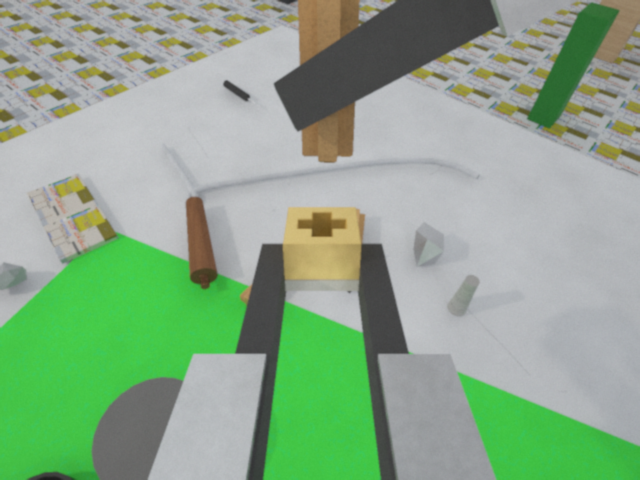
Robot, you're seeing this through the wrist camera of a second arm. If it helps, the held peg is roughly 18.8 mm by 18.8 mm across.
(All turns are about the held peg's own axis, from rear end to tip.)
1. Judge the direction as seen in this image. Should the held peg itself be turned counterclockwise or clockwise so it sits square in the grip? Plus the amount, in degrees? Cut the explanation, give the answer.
28 degrees clockwise
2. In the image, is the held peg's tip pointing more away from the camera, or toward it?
Away
